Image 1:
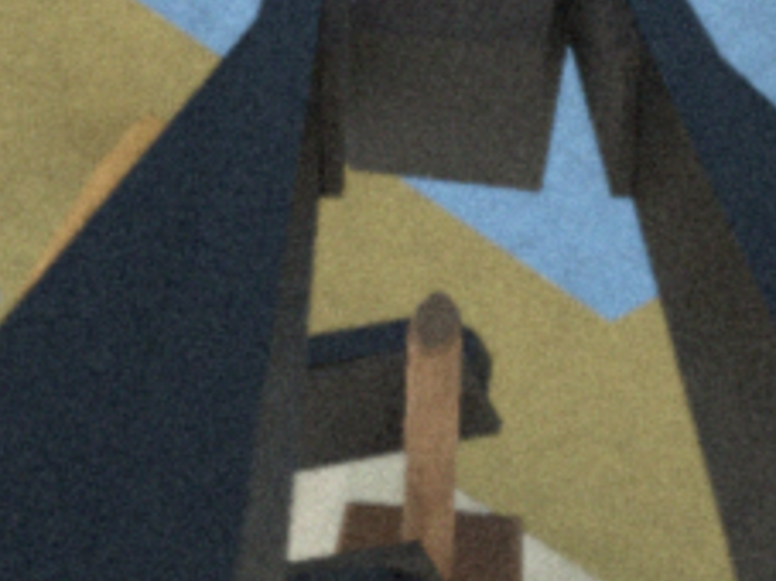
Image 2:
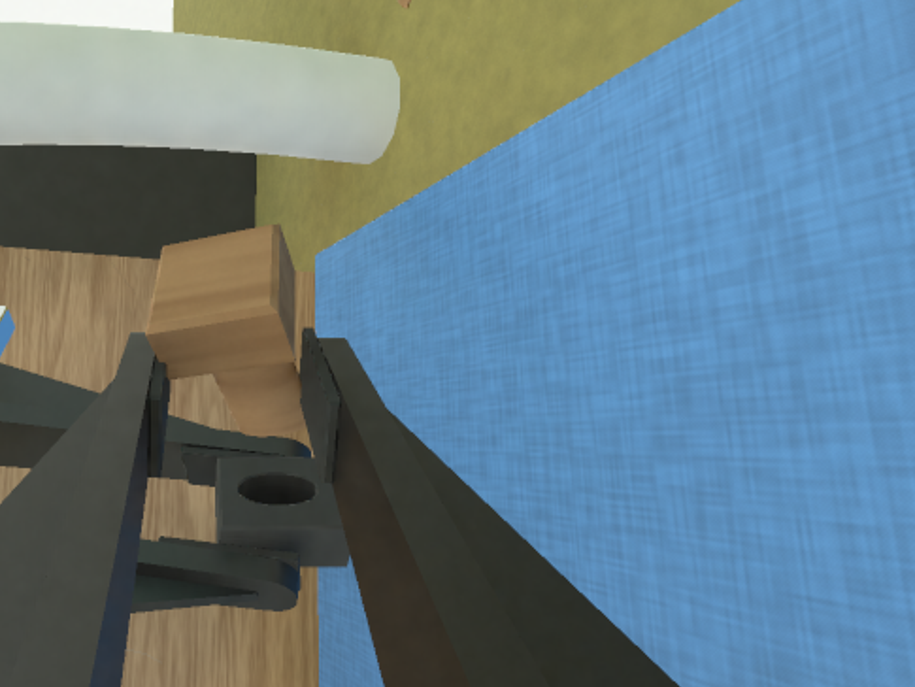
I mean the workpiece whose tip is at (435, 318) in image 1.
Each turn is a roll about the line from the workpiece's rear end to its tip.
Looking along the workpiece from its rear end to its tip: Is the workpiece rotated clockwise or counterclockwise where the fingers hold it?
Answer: Clockwise
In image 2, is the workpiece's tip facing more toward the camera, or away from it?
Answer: Away
